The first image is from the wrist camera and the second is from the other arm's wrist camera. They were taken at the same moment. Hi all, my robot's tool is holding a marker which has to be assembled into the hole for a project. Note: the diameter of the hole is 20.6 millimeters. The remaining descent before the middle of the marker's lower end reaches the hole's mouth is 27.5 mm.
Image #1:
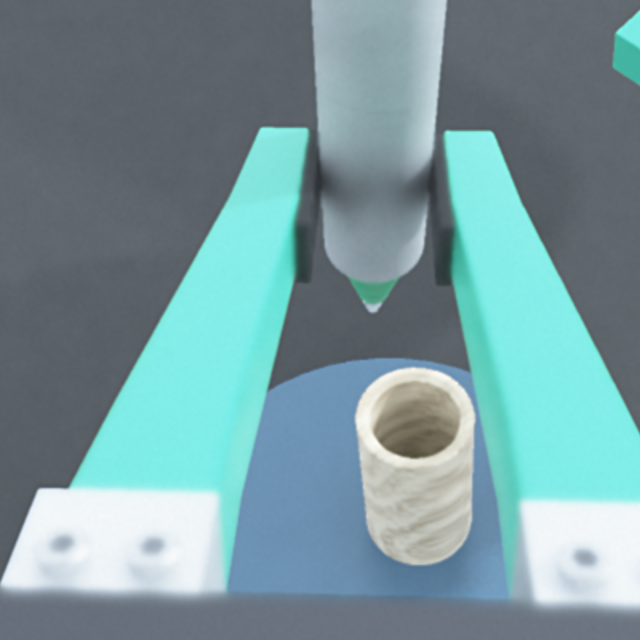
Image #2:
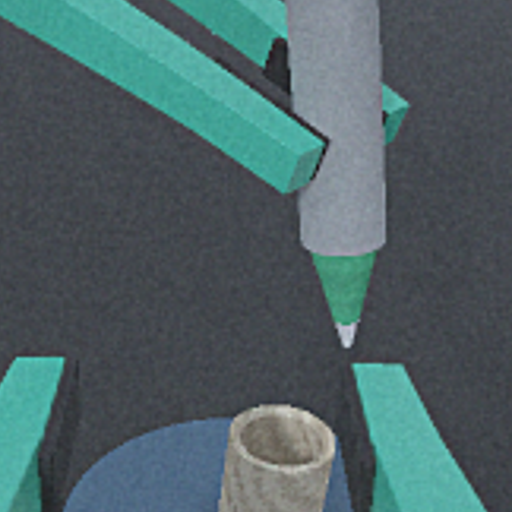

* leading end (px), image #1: (372, 308)
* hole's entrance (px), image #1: (414, 415)
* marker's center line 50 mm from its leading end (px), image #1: (375, 167)
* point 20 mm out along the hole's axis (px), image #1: (412, 361)
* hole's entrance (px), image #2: (282, 436)
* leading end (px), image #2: (347, 345)
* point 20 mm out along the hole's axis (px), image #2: (293, 369)
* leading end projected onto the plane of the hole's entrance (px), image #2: (329, 438)
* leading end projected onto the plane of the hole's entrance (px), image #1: (378, 384)
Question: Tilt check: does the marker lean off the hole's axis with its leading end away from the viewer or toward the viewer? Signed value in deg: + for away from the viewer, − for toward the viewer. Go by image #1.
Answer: 11
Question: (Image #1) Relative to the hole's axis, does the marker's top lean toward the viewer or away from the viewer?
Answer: toward
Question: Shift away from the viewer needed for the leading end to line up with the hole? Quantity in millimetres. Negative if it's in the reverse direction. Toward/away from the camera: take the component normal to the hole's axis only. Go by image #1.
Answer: -9
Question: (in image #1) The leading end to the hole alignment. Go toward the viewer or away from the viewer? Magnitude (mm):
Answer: toward, 9 mm
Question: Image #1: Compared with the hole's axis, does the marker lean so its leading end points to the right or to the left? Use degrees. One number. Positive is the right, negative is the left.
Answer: -3
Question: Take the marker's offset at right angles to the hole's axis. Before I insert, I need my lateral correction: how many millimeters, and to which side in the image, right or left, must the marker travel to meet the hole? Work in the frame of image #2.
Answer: 11 mm, left
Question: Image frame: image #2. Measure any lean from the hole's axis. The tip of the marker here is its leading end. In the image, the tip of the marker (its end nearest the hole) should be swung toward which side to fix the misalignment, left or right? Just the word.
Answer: left
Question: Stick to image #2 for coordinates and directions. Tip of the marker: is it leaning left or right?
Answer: Right.
